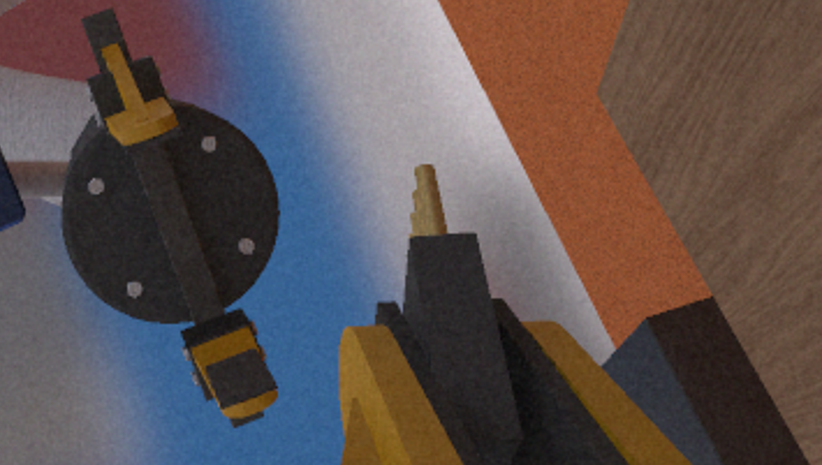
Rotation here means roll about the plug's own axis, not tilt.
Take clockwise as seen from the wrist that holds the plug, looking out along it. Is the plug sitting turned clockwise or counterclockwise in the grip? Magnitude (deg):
counterclockwise, 9 degrees
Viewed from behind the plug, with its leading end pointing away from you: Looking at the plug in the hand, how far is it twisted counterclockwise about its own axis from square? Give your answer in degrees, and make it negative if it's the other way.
9
